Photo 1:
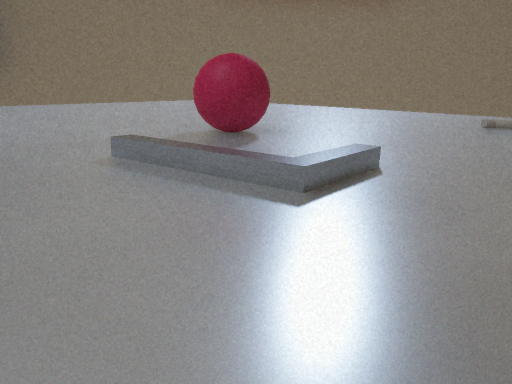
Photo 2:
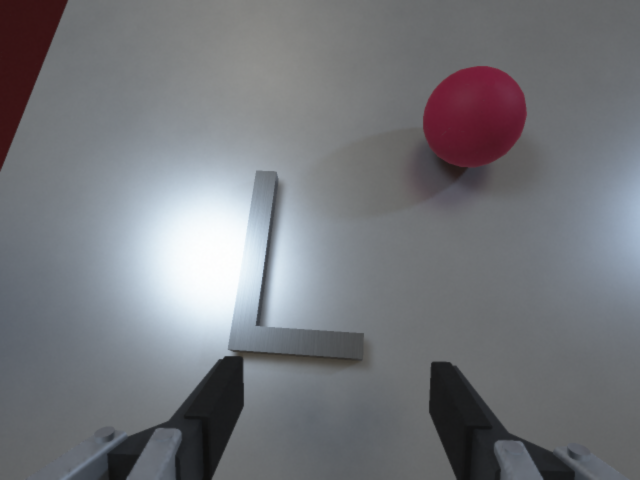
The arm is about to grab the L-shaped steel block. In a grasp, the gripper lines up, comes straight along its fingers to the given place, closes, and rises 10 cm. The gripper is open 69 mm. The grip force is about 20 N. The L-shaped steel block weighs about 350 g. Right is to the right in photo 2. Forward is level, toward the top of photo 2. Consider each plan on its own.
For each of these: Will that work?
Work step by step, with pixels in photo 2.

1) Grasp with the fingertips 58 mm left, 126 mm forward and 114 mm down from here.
Open fingertips: [214, 217] and [303, 218]
Their height above the table: 9 mm
Way in: clear.
The fingers overlap it by 9 mm from their tips.
Width at the pads: 16 mm
Once gripped, the pads press on it head-on.
Weight: about 350 g
Center of mass: [272, 283]
The pads can hold that.
Answer: Yes.

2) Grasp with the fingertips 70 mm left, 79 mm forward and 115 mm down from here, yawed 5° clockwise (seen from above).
Open fingertips: [192, 271] and [285, 281]
Their height above the table: 9 mm
Way in: clear.
The fingers overlap it by 9 mm from their tips.
Width at the pads: 16 mm
Once gripped, the pads press on it head-on.
Weight: about 350 g
Center of mass: [272, 283]
The pads can hold that.
Answer: Yes.

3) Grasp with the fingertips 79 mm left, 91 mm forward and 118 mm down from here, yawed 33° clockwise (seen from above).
Open fingertips: [195, 239] and [265, 287]
Their height above the table: 6 mm
Way in: a finger hits the L-shaped steel block at [257, 307].
Answer: No.

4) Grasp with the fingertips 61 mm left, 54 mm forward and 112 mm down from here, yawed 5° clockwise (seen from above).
Open fingertips: [199, 303] and [295, 314]
Their height above the table: 12 mm
Way in: a finger hits the L-shaped steel block at [302, 331].
Answer: No.

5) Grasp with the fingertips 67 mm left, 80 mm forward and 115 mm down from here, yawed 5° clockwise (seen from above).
Open fingertips: [196, 271] and [288, 280]
Their height above the table: 9 mm
Way in: clear.
The fingers overlap it by 10 mm from their tips.
Width at the pads: 16 mm
Once gripped, the pads press on it head-on.
Weight: about 350 g
Center of mass: [272, 283]
The pads can hold that.
Answer: Yes.

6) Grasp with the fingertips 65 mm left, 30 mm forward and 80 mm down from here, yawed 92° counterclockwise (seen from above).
Open fingertips: [219, 399] and [230, 281]
Their height above the table: 44 mm
Way in: clear.
Between the pads: nothing. They close 54 mm to the side of it.
Answer: No.

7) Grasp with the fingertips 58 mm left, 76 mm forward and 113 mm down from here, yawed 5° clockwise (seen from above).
Open fingertips: [207, 274] and [301, 284]
Their height above the table: 11 mm
Way in: clear.
The fingers overlap it by 7 mm from their tips.
Width at the pads: 17 mm
Once gripped, the pads press on it head-on.
Weight: about 350 g
Center of mass: [272, 283]
The pads can hold that.
Answer: Yes.
